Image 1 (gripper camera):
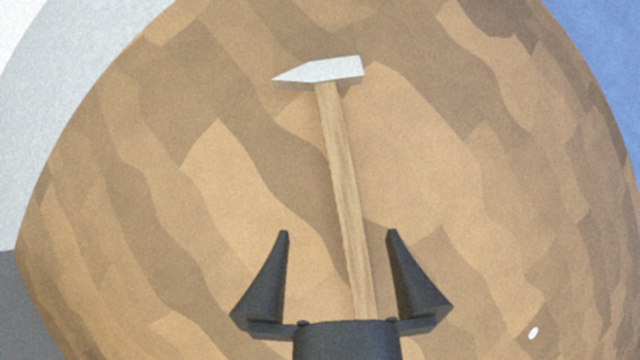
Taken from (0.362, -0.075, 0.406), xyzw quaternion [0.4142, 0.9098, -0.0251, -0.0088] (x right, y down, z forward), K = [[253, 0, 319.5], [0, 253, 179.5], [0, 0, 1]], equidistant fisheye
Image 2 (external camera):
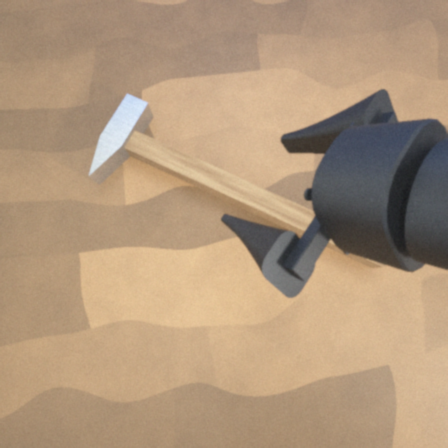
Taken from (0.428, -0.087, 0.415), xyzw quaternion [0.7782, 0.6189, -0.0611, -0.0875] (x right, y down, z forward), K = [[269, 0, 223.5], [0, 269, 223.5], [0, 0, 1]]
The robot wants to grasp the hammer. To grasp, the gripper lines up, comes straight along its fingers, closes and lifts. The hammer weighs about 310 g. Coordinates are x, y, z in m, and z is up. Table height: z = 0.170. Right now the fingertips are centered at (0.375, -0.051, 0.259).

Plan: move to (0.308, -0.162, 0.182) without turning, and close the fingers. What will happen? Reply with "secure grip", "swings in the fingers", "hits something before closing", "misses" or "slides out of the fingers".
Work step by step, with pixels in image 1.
Open fingertips: (259, 91) and (319, 88)
Their height above the table: 0.012 m
Way in: a finger hits the hammer at (323, 99).
Answer: hits something before closing
